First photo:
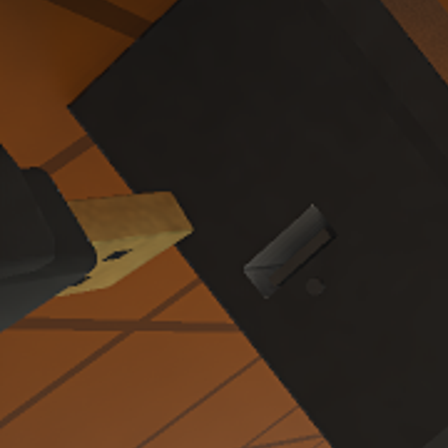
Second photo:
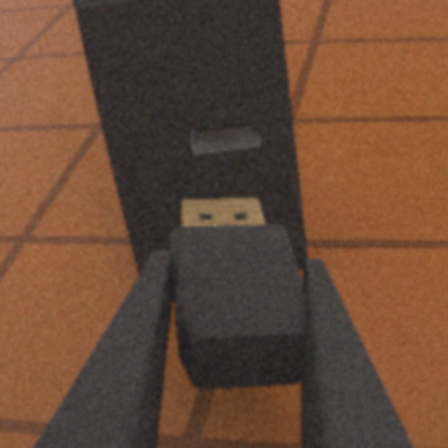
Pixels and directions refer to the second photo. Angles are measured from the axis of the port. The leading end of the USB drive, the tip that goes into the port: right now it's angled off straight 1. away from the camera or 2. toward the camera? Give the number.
1
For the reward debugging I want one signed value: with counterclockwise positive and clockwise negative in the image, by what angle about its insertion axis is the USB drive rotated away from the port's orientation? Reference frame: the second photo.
-10°
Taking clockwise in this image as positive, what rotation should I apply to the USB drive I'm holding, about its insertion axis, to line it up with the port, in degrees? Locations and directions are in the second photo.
-10°
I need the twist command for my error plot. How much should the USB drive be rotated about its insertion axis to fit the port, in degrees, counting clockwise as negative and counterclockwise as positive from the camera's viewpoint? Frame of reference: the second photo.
10°
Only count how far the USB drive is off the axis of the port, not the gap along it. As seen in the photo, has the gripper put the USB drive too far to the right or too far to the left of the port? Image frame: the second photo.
It has put it too far to the left.
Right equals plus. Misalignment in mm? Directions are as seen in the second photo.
-1.4 mm
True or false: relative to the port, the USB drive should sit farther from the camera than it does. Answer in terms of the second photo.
False
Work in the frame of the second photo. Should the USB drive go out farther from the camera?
No
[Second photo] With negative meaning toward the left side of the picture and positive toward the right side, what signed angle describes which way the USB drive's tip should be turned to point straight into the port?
+5°
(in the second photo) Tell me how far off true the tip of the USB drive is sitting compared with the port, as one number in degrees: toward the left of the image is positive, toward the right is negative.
5°
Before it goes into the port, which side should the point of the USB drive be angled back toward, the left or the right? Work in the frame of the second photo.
It should be angled back toward the right.
